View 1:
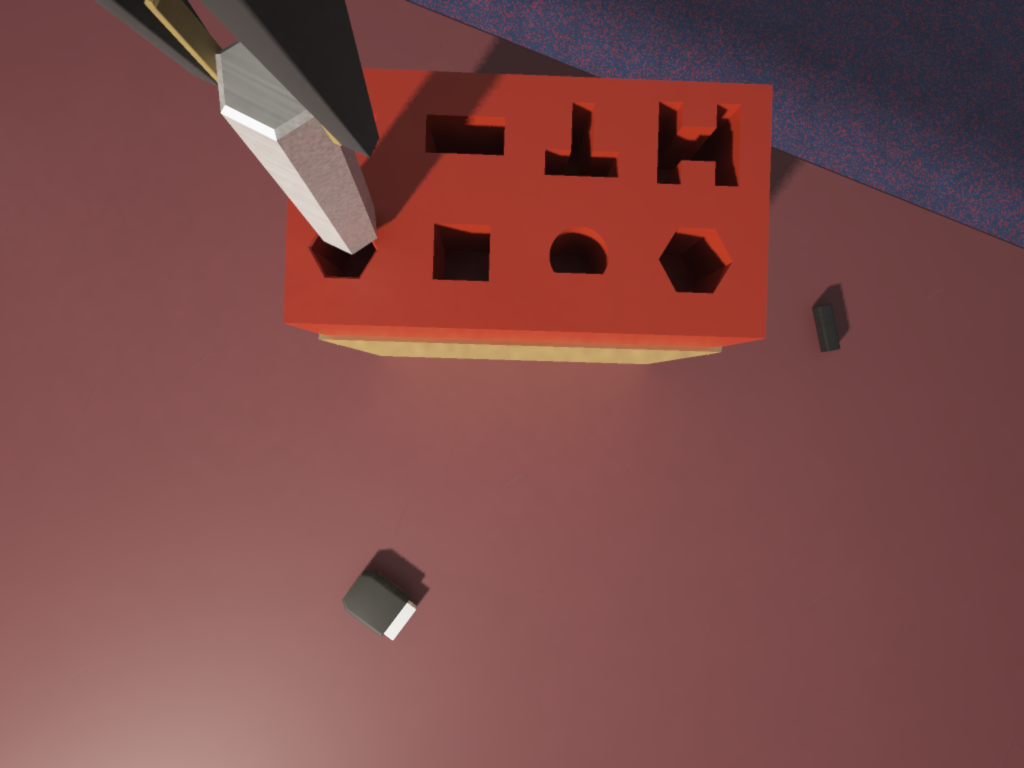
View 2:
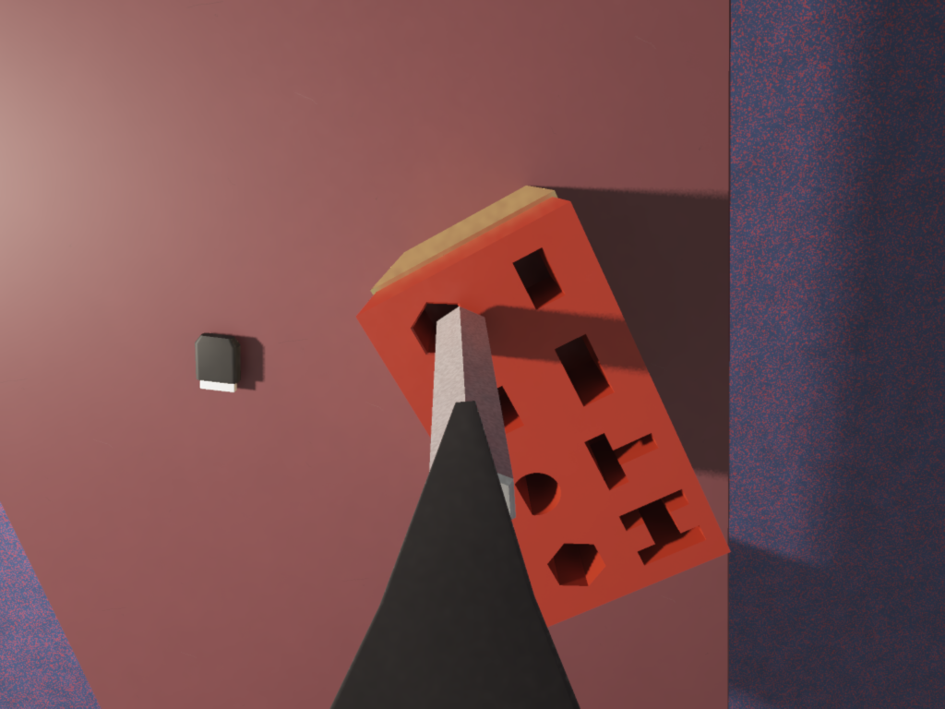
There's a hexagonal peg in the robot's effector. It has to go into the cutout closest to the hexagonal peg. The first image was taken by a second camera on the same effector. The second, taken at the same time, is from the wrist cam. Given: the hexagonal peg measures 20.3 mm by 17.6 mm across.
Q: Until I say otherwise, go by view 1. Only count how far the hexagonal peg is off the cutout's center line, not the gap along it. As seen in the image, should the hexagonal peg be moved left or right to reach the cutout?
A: Left
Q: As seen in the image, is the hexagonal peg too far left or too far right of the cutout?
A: Too far right
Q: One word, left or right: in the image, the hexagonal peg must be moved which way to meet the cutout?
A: left
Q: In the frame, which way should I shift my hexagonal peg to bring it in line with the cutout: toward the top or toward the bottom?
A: bottom
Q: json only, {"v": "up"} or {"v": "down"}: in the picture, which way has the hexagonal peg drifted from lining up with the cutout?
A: {"v": "up"}
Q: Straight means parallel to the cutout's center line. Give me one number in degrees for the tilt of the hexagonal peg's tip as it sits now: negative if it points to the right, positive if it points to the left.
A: +6°
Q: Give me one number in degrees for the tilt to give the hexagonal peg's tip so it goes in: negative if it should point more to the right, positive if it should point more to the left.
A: -6°
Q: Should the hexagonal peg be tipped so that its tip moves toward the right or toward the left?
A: Its tip should move toward the right.
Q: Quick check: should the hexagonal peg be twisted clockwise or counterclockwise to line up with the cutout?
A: counterclockwise
